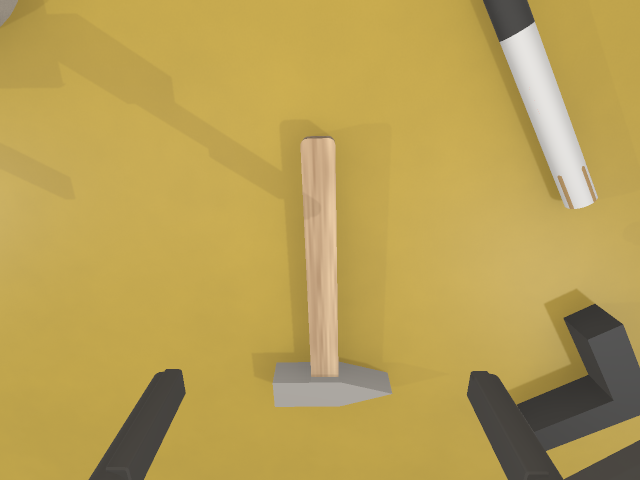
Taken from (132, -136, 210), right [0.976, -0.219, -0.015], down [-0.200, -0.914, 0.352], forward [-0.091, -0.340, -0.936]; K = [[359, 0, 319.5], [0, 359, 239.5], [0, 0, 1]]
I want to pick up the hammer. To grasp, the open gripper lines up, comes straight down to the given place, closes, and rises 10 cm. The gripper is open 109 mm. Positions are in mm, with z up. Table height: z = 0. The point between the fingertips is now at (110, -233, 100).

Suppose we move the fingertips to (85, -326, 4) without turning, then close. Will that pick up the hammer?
No.
